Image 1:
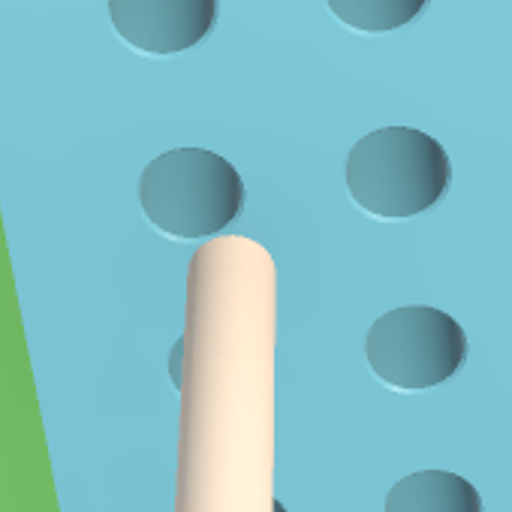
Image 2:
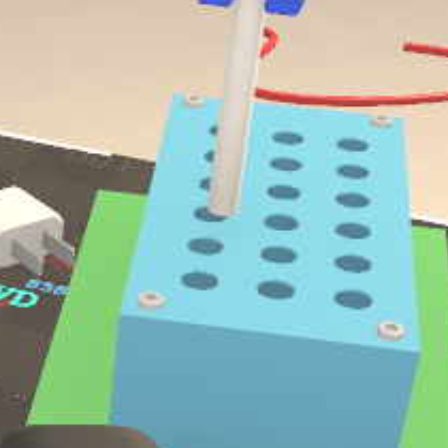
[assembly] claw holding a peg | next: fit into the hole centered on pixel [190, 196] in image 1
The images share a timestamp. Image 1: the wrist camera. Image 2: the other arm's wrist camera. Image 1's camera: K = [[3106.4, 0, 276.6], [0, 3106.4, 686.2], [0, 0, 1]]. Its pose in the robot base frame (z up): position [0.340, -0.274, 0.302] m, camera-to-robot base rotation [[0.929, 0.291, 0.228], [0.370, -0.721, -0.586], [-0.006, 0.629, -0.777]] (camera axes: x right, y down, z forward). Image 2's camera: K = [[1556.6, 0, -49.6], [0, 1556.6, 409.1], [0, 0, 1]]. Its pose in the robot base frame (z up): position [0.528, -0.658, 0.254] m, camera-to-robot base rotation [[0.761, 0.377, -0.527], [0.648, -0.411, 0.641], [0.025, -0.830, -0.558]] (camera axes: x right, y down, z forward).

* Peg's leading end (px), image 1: (231, 273)
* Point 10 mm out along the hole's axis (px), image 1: (186, 267)
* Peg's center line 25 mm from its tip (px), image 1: (225, 468)
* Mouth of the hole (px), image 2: (209, 213)
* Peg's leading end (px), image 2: (222, 209)
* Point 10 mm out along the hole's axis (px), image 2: (215, 171)
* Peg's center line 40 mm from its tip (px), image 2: (246, 29)
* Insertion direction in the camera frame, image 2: [-0.03, 0.83, 0.56]
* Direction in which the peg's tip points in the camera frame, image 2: [-0.03, 0.83, 0.56]
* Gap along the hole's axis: 3.7 mm
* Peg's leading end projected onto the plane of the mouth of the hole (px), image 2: (220, 224)
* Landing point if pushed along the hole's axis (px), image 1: (232, 247)
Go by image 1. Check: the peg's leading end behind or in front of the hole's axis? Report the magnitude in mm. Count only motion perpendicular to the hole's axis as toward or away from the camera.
Behind, 4.2 mm
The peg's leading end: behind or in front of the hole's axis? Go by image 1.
Behind
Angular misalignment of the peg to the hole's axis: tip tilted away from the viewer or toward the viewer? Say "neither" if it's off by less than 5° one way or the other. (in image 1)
neither
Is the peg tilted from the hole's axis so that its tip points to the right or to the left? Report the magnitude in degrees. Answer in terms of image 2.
0°
